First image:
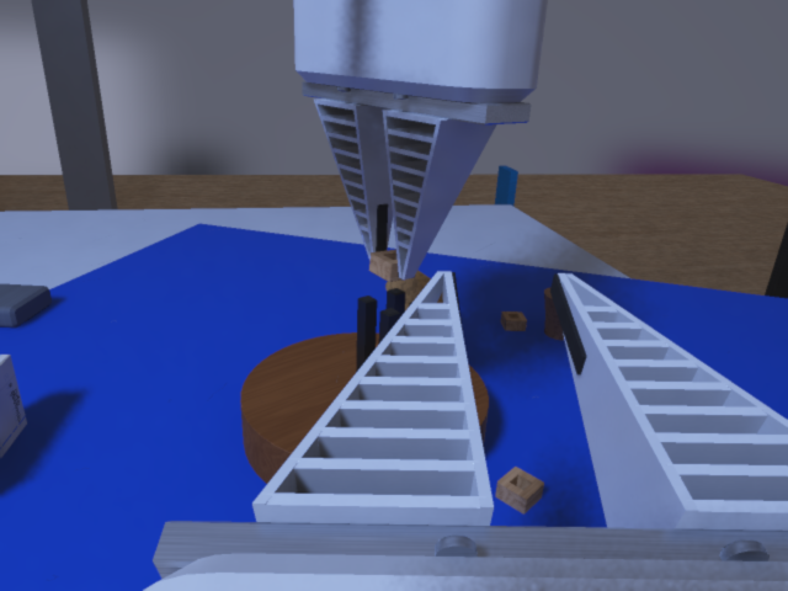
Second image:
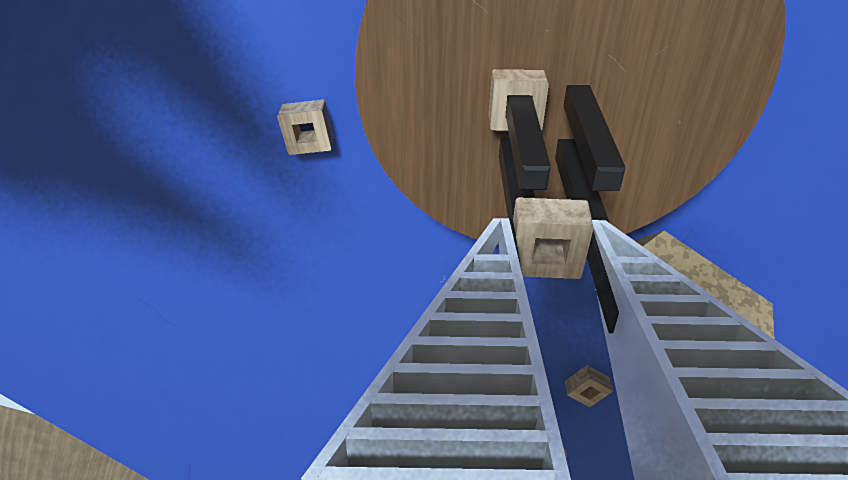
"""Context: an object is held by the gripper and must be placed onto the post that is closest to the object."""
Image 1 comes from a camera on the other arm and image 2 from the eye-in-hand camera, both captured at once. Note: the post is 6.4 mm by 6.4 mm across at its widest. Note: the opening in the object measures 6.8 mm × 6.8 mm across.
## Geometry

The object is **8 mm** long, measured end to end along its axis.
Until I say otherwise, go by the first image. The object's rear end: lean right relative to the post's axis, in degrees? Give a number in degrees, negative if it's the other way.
4
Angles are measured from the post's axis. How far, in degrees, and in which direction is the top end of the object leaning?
4° to the right
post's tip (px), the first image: (390, 310)
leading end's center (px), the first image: (391, 274)
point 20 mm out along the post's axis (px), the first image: (392, 267)
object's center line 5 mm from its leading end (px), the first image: (393, 263)
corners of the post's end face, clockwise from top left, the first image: (382, 310), (391, 307), (398, 311), (389, 314)
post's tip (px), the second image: (535, 179)
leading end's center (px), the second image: (547, 225)
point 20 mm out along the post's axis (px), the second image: (547, 234)
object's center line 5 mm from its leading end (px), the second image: (549, 241)
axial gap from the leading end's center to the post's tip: 17 mm
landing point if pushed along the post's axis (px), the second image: (537, 181)
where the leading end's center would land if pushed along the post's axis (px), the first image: (390, 310)
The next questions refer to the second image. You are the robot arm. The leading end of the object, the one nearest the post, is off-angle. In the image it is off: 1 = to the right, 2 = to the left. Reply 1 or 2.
1
